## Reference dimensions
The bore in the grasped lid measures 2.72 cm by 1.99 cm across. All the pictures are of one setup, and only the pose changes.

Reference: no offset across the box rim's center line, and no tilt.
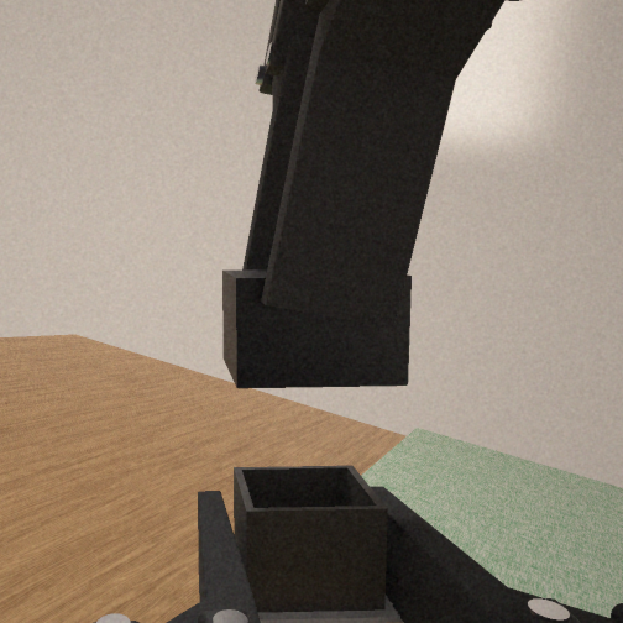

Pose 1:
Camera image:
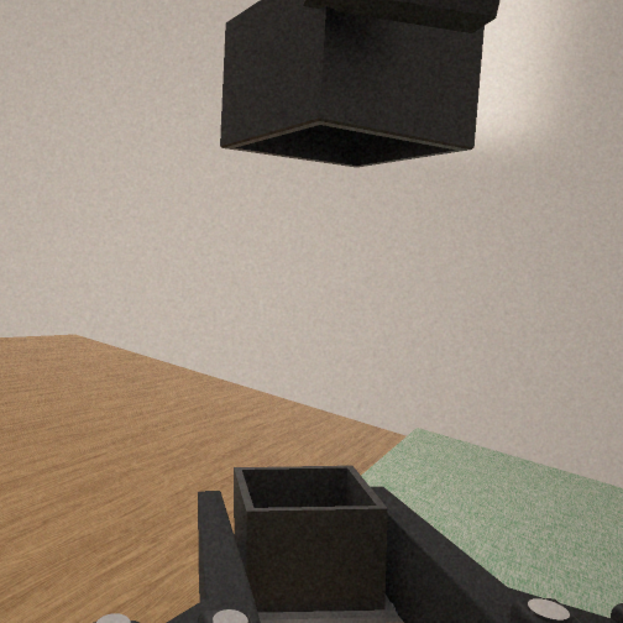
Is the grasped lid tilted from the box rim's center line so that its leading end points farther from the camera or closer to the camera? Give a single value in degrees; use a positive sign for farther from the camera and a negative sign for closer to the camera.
-2
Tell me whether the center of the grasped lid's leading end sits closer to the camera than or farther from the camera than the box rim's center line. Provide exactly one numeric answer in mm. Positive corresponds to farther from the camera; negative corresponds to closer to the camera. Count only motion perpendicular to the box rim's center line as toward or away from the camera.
-17.5
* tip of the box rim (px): (304, 486)
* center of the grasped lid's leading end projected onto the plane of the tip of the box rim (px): (334, 536)
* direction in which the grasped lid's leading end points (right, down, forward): [-0.04, 1.00, 0.08]
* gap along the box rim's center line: 64.2 mm

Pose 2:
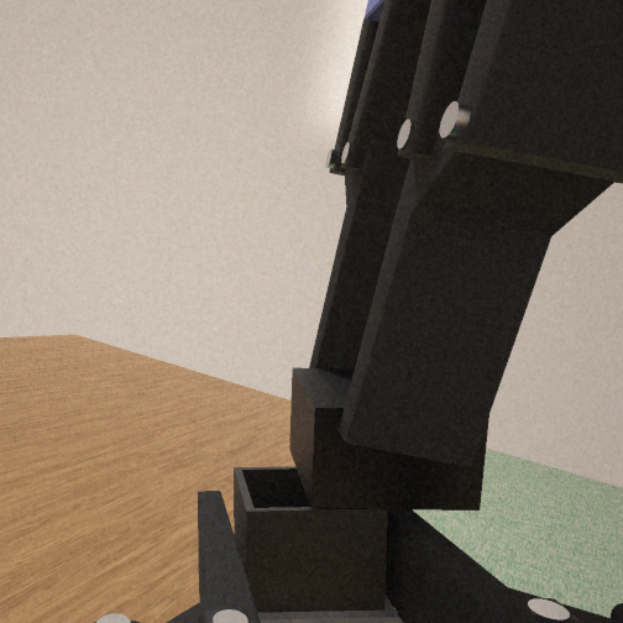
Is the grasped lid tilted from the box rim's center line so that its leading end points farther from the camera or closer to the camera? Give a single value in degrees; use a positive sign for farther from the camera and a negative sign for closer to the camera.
4
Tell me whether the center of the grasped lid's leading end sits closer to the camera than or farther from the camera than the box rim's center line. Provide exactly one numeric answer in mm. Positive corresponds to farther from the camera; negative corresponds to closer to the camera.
5.4
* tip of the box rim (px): (304, 486)
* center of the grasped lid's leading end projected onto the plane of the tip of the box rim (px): (374, 483)
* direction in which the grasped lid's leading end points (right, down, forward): [0.01, 0.98, 0.17]
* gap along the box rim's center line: 1.1 mm

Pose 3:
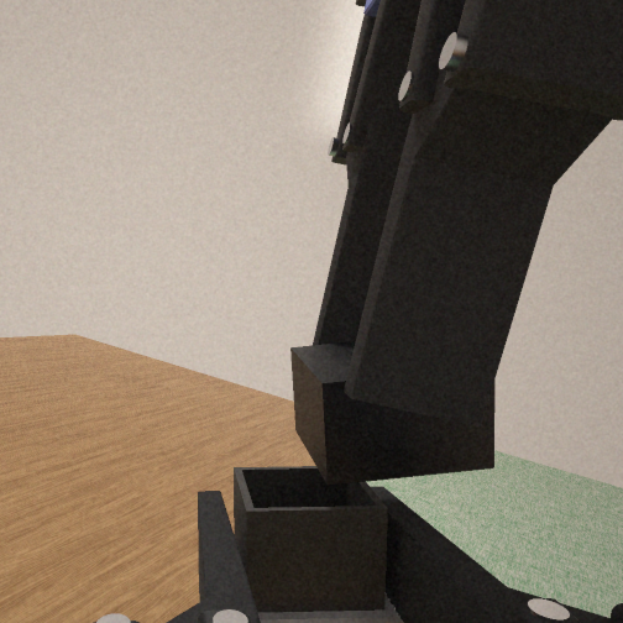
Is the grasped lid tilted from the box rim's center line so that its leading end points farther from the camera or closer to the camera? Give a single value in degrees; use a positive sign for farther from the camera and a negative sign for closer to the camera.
5
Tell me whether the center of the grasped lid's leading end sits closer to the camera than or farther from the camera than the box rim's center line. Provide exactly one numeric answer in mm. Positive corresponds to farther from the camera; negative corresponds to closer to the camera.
5.5
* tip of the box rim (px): (304, 486)
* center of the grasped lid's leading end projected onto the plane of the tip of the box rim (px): (383, 484)
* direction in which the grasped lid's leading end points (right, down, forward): [0.10, 0.98, 0.17]
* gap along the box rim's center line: 7.5 mm

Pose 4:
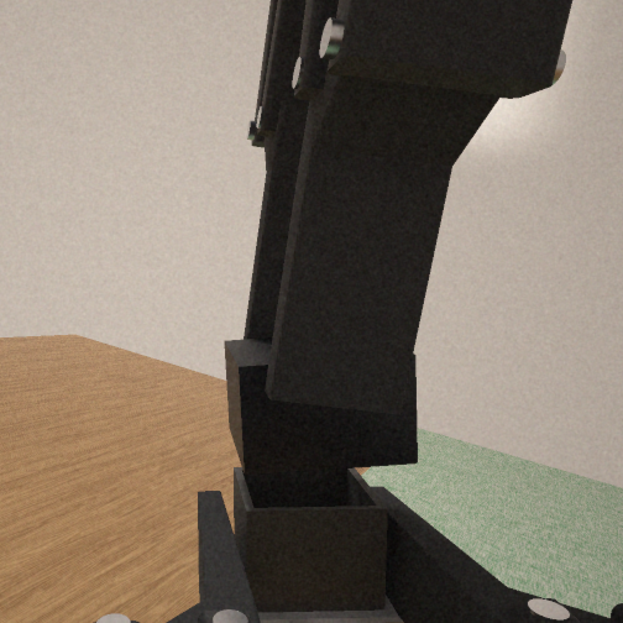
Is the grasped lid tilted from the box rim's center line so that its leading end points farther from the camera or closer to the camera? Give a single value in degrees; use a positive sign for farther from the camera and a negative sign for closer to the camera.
1
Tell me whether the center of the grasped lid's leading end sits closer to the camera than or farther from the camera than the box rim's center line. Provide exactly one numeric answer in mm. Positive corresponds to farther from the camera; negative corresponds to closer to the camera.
-2.2
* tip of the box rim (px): (304, 486)
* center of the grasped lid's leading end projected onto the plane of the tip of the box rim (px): (312, 492)
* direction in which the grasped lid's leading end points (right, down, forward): [0.07, 0.99, 0.11]
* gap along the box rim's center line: 9.7 mm

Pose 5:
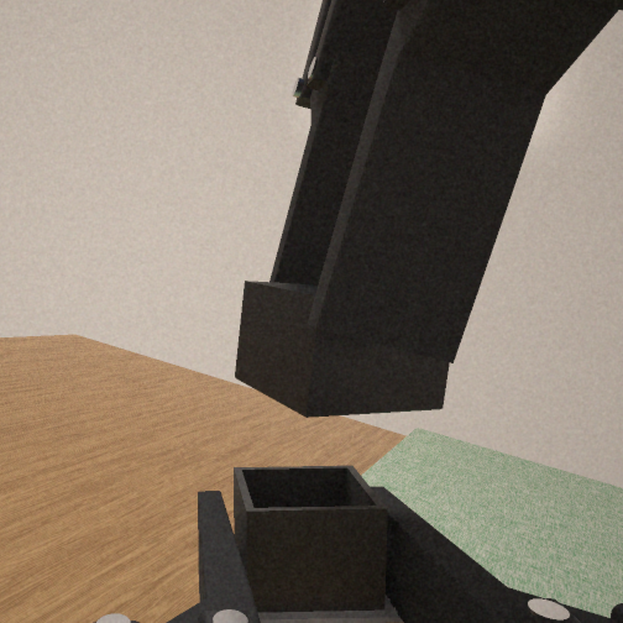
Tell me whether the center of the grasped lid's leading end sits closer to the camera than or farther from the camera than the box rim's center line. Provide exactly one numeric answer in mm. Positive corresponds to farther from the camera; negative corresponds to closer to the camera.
-3.2
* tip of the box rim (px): (304, 486)
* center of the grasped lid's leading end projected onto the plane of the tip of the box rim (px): (332, 496)
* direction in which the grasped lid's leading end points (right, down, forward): [-0.09, 0.99, 0.11]
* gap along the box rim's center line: 20.7 mm

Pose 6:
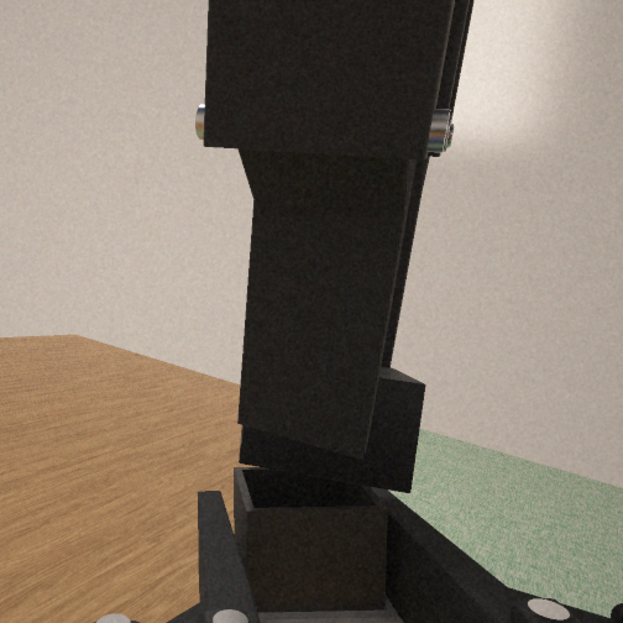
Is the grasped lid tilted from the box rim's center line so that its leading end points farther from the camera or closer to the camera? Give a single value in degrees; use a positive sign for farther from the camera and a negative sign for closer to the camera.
-7
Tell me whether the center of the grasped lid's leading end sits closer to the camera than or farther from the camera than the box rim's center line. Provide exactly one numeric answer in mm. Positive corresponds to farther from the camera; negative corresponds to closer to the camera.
0.6
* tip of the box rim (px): (304, 486)
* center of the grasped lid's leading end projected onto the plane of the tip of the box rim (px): (314, 486)
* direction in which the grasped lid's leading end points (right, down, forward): [-0.13, 0.99, 0.01]
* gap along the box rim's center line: 5.6 mm

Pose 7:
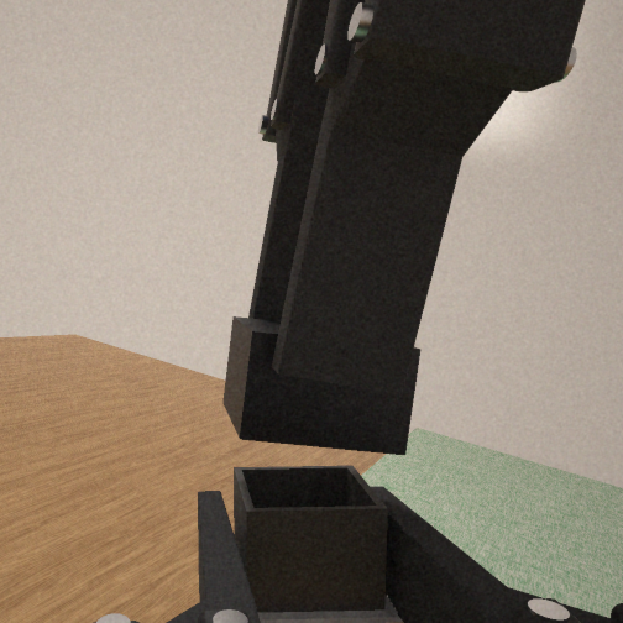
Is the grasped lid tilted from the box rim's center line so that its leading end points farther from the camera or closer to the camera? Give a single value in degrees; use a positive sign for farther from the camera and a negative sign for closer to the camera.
-4
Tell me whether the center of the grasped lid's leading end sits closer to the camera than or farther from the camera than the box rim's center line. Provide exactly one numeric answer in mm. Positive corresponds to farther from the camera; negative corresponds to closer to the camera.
0.2
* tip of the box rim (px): (304, 486)
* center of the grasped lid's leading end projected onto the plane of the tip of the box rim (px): (304, 485)
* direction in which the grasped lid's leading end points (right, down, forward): [-0.11, 0.99, 0.07]
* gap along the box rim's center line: 12.3 mm
